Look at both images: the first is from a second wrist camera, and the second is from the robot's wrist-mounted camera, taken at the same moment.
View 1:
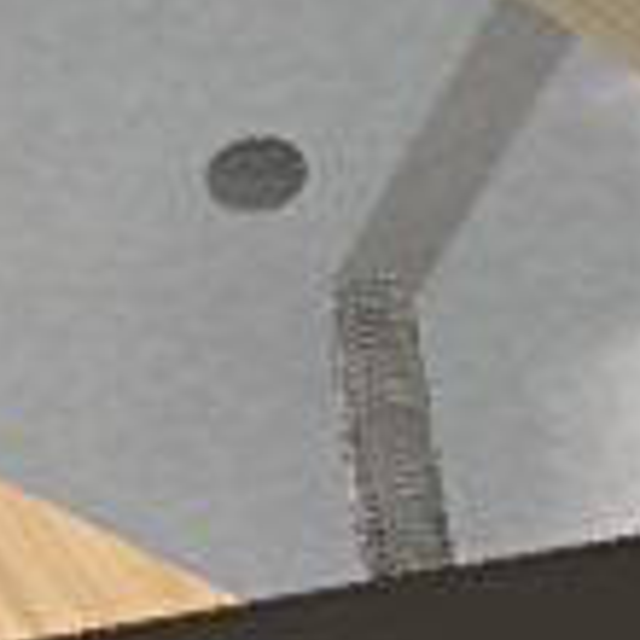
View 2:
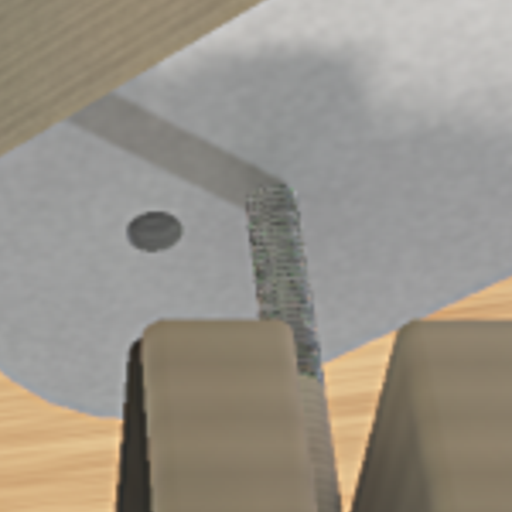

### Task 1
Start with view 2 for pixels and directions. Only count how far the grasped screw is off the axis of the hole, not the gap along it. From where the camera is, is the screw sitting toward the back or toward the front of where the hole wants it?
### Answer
front
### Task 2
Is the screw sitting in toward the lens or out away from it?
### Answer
in
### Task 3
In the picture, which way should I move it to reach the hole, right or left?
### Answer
left
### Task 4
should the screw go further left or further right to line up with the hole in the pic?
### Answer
further left
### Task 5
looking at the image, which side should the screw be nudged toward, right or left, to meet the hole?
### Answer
left
